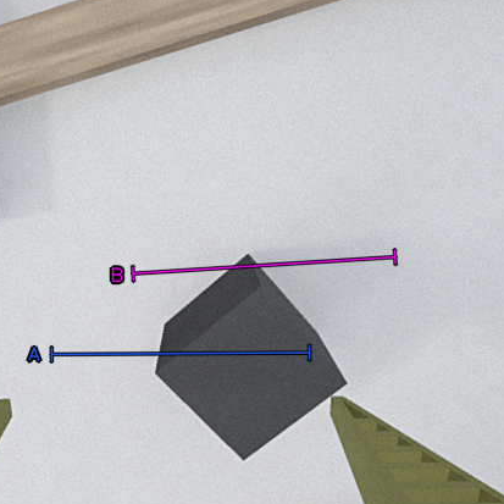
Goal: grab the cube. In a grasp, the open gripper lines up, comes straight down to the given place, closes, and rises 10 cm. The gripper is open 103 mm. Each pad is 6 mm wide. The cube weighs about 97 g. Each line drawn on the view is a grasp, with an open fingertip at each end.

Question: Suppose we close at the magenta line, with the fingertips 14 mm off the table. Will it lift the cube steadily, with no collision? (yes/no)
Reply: no
